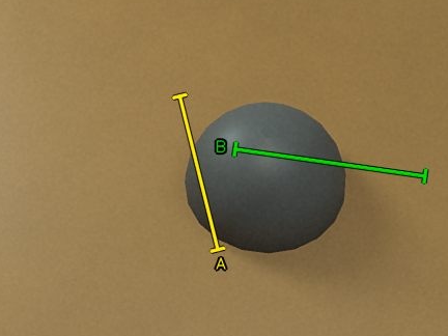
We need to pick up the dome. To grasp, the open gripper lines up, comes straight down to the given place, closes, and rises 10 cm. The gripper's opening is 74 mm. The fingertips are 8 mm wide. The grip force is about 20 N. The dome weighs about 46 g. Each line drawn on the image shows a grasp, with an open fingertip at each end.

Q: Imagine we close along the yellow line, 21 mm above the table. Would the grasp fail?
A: Yes
